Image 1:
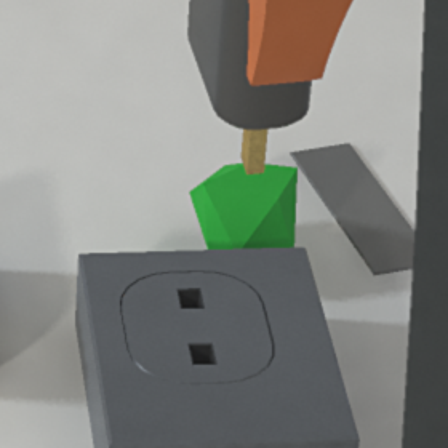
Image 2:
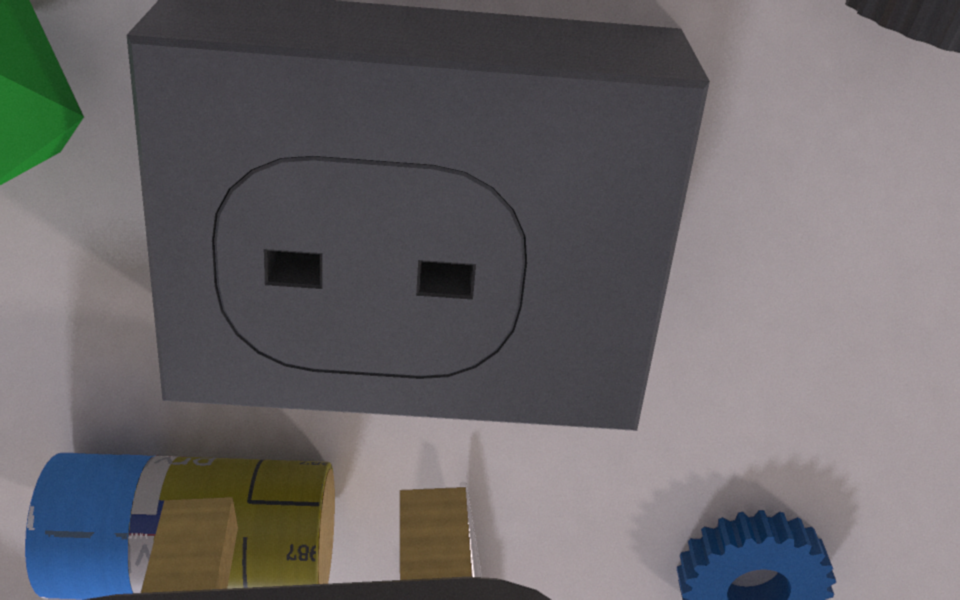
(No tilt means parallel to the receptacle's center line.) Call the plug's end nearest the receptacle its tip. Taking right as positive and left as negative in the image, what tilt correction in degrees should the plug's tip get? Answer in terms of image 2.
4°
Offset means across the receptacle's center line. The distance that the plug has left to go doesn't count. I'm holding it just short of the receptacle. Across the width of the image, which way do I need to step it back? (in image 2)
To the right.
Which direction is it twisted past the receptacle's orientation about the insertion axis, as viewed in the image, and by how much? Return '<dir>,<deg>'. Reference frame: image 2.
counterclockwise,5
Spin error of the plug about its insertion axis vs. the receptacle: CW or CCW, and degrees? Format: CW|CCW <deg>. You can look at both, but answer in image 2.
CCW 5
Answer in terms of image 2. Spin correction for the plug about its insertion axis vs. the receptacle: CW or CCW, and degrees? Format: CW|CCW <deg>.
CW 5
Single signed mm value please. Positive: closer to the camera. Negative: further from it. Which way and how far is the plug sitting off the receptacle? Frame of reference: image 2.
6.7
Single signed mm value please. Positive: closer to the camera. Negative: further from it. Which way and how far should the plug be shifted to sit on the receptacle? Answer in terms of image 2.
-6.7
